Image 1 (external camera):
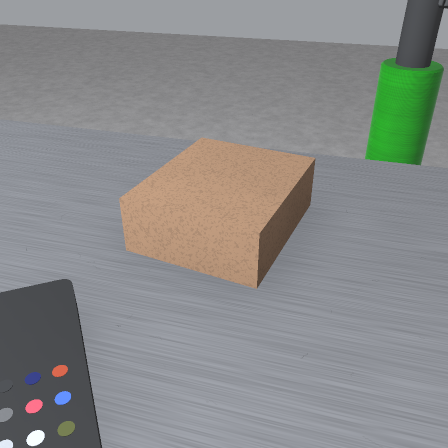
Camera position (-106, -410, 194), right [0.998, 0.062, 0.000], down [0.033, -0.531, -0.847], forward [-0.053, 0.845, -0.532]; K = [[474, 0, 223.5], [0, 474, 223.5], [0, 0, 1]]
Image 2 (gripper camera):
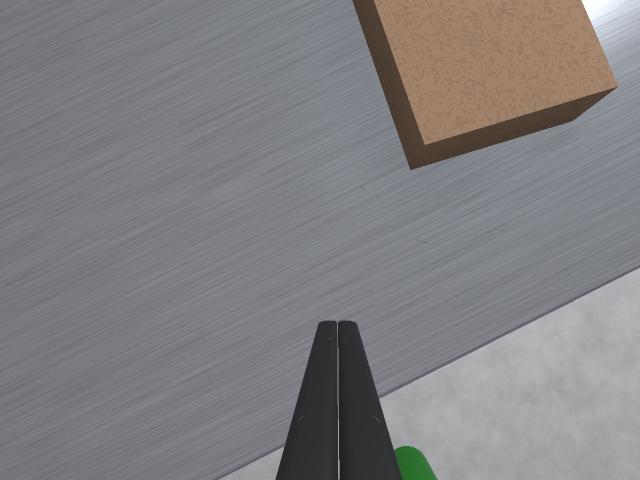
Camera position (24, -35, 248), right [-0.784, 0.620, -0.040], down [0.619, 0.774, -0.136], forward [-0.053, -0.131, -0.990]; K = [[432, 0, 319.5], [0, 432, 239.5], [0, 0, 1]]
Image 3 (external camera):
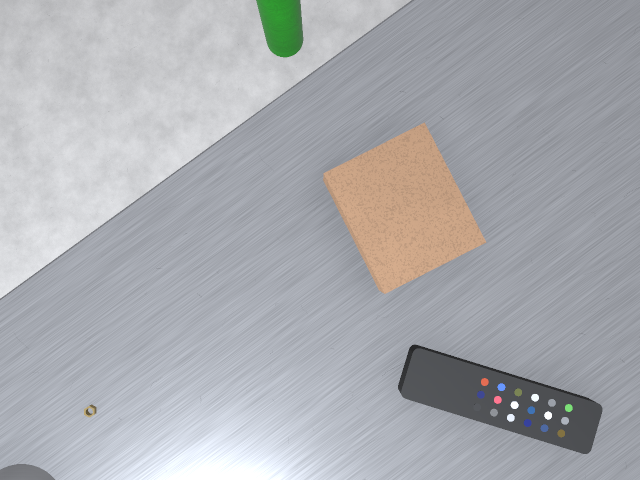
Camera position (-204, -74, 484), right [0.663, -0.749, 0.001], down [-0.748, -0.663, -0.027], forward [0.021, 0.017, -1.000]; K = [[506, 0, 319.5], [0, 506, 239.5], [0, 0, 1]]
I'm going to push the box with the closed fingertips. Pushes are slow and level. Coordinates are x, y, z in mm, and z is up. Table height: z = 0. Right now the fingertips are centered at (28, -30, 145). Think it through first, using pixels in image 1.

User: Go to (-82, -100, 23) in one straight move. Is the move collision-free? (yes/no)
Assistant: Path of the gripper's tip: (443, 7) to (281, 199)
Height above the table: 145 mm to 23 mm
After 151 mm, a finger hits the box at (306, 169).
Answer: no
